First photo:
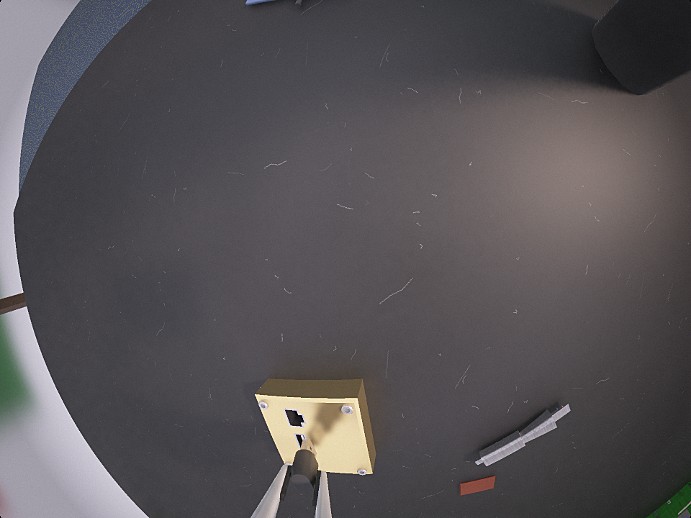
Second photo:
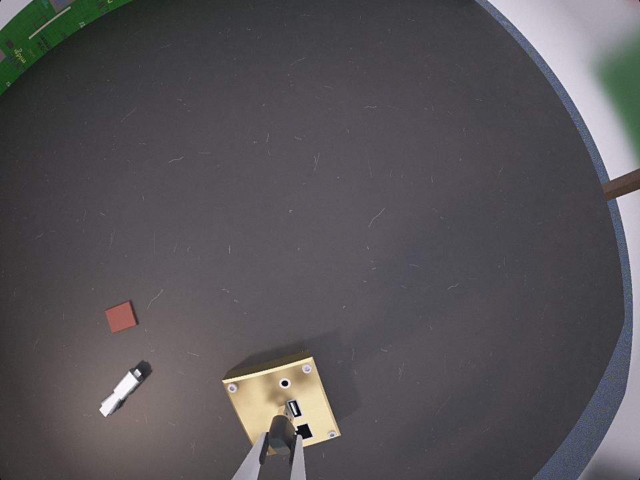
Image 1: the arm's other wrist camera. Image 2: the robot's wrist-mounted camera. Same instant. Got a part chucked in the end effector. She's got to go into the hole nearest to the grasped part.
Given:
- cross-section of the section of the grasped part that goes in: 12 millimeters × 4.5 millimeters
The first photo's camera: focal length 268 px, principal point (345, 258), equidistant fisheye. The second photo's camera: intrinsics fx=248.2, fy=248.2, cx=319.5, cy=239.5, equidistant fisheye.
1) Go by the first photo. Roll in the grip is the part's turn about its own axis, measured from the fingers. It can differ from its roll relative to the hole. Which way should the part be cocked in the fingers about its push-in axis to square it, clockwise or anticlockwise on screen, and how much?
clockwise, 25.3°

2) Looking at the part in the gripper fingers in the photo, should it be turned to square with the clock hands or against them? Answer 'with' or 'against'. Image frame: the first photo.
with

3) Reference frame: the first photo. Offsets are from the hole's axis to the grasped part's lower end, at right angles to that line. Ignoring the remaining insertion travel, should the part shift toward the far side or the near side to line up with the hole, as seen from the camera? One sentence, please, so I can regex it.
It should shift toward the far side.

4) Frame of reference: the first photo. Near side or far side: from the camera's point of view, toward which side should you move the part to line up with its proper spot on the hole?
Far side

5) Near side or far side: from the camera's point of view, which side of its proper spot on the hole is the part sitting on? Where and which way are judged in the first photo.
Near side

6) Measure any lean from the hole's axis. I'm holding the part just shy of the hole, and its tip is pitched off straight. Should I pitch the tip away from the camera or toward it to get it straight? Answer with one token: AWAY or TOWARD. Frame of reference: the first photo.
TOWARD

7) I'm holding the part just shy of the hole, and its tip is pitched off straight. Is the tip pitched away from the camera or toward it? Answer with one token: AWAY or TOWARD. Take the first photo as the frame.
AWAY

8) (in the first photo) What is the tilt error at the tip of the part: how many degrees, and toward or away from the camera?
12.2° away from the camera

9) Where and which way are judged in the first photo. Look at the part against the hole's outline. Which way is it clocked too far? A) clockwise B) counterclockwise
B

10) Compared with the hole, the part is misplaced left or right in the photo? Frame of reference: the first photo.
Right

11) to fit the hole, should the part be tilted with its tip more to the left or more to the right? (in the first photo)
right

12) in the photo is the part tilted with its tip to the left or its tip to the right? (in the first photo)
left

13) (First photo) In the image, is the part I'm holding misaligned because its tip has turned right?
No
